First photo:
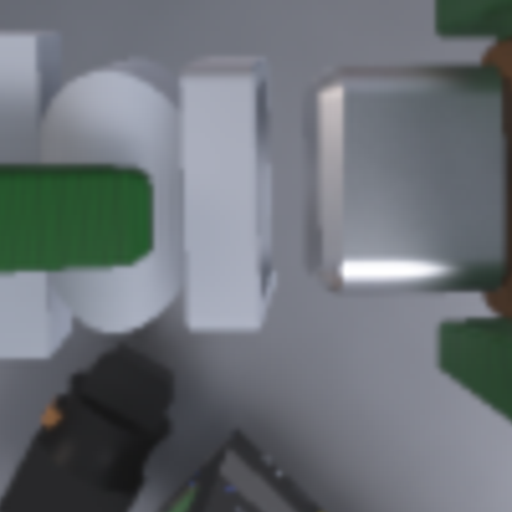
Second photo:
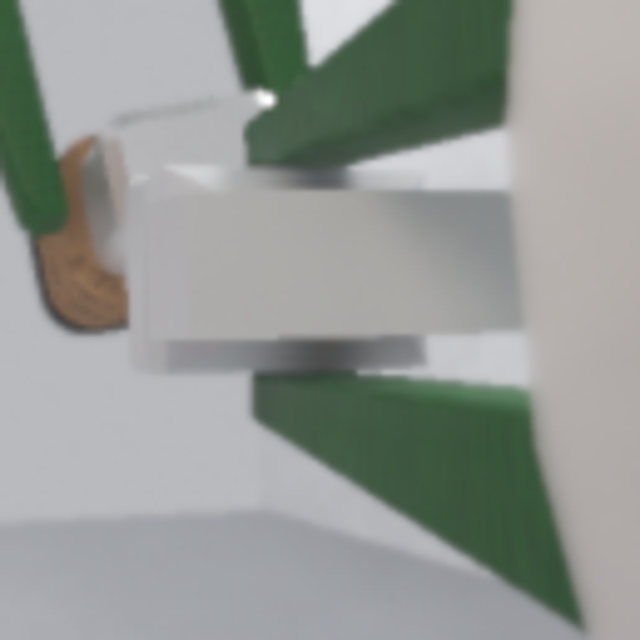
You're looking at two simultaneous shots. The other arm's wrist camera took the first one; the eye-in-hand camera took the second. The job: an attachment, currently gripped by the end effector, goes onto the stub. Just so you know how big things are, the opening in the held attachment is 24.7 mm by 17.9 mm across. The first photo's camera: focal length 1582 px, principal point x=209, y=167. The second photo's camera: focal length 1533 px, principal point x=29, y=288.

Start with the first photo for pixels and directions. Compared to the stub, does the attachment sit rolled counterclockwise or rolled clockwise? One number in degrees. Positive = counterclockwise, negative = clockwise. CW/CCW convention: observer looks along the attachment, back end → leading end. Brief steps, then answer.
Across its leading end, its midline runs from x=260, y=61 to x=266, y=310
Matched to the stub, that would run from x=262, y=61 to x=265, y=313
So it's rolled about 9° clockwise
Answer: -9
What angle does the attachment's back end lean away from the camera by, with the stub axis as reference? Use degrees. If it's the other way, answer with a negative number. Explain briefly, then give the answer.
If it were straight, the attachment would be seen about 84° from end-on
It's seen about 94° from end-on
Its back end leans 94 - 84 = 10° farther from the camera, so its leading end points closer to the camera
Answer: +10
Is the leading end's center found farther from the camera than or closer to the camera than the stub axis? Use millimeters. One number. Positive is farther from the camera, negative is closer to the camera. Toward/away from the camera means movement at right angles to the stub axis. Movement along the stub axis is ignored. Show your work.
The first photo: leading end at x=263, y=187, stub at x=311, y=179
The second photo: leading end at x=246, y=273, stub at x=207, y=164
Let g be the gap along the axis, d the offset away from the first photo's camera, and s the offset downward in the first photo
s ≈ 0.9 mm
In the first photo it looks 5.6 mm out along the axis: 0.99 g + 0.14 d = 5.6
In the second photo it looks 12.3 mm across the axis (right is positive): 0.8 d + 0.6 s = 12.3
Solving: g = 3.6 mm, d = 14.7 mm
Answer: +14.7
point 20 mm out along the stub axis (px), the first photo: x=126, y=180
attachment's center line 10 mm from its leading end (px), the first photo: x=179, y=188
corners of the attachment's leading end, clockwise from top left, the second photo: x=124, y=178, x=361, y=177, x=365, y=366, x=128, y=372
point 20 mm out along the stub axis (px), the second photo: x=252, y=115
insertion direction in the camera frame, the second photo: [-0.14, 0.19, 0.97]
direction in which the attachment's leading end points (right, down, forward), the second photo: [-0.18, 0.02, 0.98]
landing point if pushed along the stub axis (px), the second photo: x=238, y=280
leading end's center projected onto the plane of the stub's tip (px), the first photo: x=294, y=187
